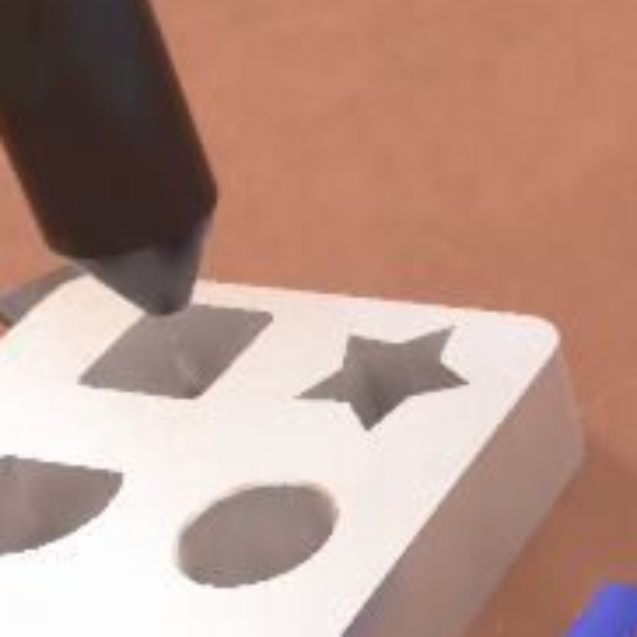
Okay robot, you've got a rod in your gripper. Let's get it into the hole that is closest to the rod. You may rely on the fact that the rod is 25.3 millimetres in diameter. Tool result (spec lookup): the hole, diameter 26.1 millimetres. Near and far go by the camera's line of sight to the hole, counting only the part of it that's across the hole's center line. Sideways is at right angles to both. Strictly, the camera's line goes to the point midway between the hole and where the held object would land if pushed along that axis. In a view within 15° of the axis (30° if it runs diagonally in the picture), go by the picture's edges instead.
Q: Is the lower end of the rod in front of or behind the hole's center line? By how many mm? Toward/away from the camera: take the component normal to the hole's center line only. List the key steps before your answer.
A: Bottom at [168, 303], hole at [254, 530]
Gap along the axis ≈ 42.7 mm
Pushed straight in, it lands at [257, 525]
Its miss has a component of 4.1 px away from the viewer
Scale that way ≈ 3.59 px/mm
Offset = 4.1 / 3.59 = 1.1 mm
Answer: behind, 1.1 mm
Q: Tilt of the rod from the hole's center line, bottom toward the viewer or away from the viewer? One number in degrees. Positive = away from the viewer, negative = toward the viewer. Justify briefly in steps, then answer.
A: If it were straight, the rod would be seen about 62° from end-on
It's seen about 63° from end-on
Its upper end leans 63 - 62 = 1° away from the viewer, so its bottom points toward the viewer
Answer: -1
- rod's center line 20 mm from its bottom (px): [119, 182]
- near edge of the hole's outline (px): [273, 575]
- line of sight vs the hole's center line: 55 degrees
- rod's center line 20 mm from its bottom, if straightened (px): [119, 184]
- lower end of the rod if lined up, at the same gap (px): [164, 309]
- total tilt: 2 degrees
